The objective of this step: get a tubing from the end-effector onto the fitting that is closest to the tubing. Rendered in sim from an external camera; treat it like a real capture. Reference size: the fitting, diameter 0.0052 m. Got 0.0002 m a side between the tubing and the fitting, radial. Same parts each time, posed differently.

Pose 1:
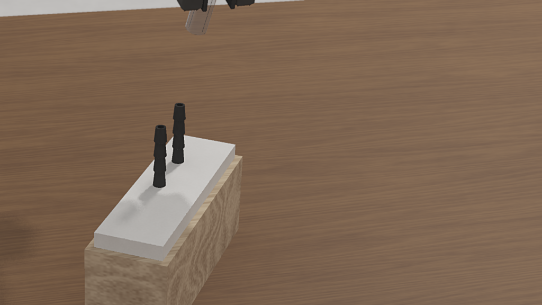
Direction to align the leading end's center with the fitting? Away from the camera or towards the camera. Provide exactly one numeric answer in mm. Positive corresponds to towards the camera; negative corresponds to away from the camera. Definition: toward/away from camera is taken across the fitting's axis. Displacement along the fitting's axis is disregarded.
-4.6
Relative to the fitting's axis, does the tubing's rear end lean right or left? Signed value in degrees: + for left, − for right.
-13
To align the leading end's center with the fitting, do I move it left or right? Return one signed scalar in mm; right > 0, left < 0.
-5.2
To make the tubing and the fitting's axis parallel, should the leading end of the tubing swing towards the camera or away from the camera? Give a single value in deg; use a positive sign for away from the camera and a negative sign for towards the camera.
-12
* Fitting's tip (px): (179, 104)
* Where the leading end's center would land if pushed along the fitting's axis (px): (192, 110)
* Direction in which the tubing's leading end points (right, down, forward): [-0.29, 0.76, 0.59]

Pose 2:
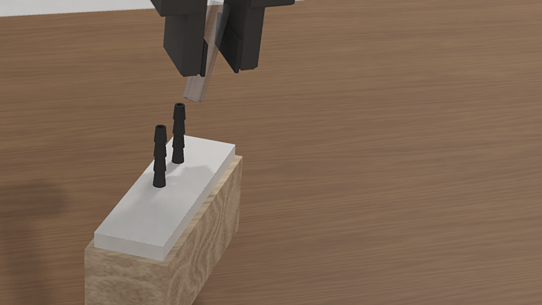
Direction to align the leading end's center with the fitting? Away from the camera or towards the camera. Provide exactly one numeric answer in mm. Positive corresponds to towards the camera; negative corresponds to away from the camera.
-4.2
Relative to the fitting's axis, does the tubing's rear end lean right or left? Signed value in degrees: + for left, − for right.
-14
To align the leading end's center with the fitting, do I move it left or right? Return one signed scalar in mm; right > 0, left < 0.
-5.3
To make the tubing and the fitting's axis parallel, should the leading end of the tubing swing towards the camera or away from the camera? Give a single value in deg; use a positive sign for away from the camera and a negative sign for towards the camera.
17
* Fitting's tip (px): (179, 104)
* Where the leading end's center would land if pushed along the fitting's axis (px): (192, 109)
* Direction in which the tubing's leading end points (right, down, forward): [-0.28, 0.95, 0.15]

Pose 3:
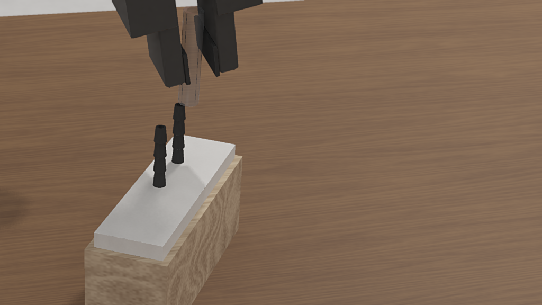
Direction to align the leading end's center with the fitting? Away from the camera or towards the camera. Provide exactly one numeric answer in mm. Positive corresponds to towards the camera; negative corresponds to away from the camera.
1.9
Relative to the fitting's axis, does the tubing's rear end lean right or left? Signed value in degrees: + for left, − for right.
-1
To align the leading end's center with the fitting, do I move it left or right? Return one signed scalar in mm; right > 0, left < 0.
-3.4
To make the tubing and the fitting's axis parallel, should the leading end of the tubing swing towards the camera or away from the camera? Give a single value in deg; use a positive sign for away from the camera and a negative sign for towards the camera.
-1
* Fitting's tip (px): (179, 104)
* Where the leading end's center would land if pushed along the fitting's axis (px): (188, 103)
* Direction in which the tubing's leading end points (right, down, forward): [-0.09, 0.88, 0.46]

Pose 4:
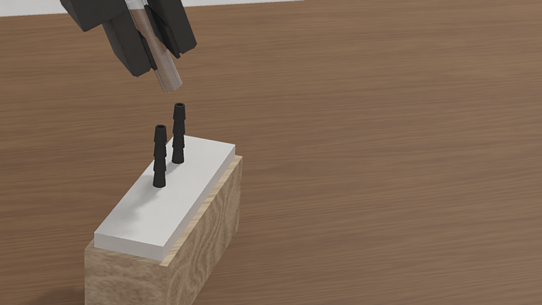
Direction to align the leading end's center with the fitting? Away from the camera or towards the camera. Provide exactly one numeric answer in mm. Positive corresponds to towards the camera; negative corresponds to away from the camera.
-2.1
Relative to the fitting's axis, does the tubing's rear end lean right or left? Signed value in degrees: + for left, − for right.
24
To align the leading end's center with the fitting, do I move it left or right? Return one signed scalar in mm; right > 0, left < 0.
2.9
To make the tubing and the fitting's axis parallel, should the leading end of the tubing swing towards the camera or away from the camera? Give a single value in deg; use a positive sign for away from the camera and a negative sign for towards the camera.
2
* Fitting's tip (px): (179, 104)
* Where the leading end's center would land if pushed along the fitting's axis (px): (172, 106)
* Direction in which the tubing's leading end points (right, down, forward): [0.36, 0.84, 0.40]

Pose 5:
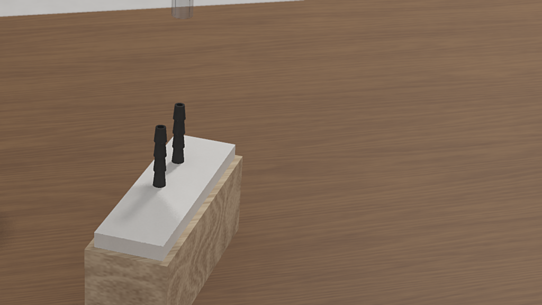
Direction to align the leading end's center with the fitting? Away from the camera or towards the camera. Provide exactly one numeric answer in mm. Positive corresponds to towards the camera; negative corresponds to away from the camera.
0.0
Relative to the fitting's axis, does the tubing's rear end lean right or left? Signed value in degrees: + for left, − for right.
1
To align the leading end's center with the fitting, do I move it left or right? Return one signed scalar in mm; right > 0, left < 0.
0.1
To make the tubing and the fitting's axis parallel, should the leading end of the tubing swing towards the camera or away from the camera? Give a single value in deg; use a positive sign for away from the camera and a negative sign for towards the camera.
3
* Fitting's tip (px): (179, 104)
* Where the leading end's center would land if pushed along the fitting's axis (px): (179, 104)
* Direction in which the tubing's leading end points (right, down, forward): [-0.05, 0.91, 0.41]

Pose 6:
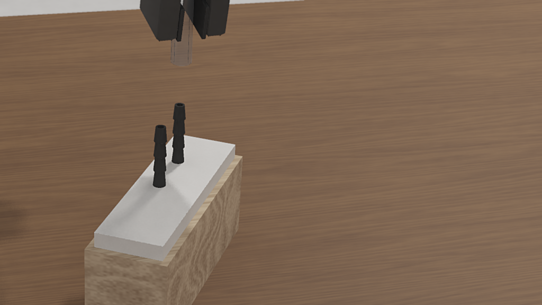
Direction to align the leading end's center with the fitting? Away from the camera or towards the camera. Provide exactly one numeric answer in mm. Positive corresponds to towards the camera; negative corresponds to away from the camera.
0.0
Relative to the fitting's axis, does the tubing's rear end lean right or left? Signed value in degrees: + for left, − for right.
0
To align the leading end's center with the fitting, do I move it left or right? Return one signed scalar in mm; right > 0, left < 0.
0.0
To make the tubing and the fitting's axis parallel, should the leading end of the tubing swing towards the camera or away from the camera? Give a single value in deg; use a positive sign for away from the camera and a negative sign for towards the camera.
0
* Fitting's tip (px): (179, 104)
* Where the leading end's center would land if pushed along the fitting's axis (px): (179, 104)
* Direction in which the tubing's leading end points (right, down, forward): [-0.06, 0.89, 0.45]
